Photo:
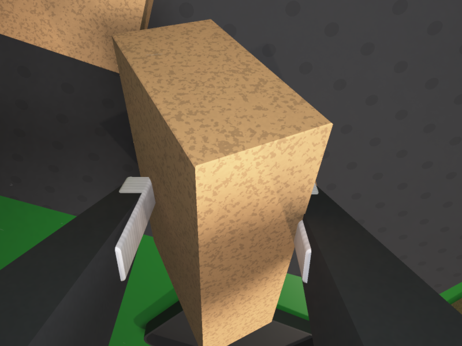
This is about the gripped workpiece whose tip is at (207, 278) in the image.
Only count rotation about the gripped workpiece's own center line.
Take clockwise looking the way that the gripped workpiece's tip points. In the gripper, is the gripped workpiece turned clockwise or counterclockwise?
Counterclockwise
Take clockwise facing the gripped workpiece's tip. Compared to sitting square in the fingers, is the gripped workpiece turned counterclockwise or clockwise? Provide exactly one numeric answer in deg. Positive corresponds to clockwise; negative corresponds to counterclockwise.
+28.3
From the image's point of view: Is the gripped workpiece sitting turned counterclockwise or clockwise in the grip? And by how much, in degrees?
Counterclockwise, 28.3 degrees
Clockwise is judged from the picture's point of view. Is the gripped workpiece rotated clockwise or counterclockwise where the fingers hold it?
Counterclockwise
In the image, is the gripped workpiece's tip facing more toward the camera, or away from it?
Away
